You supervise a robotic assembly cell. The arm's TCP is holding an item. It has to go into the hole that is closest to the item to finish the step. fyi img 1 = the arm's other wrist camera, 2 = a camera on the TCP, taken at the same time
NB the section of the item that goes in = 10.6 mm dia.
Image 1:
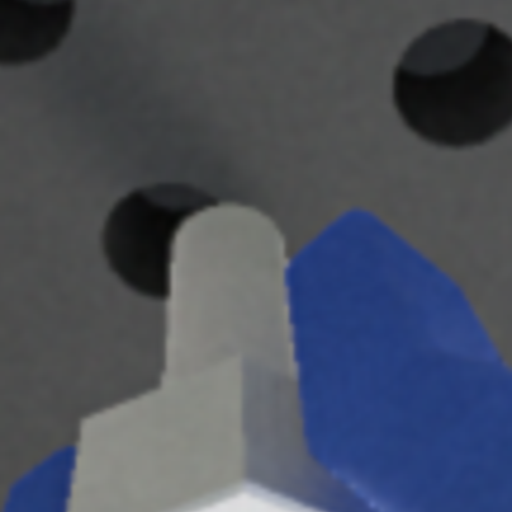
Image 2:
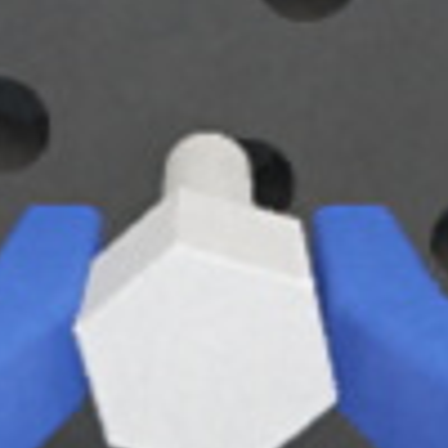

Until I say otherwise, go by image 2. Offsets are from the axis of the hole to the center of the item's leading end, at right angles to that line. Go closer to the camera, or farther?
Farther.
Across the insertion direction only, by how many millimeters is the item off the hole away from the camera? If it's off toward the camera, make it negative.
-4 mm
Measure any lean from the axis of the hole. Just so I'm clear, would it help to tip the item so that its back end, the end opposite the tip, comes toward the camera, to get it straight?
No
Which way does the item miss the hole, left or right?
left
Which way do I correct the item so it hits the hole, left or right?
right
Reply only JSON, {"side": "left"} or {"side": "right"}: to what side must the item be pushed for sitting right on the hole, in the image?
{"side": "right"}
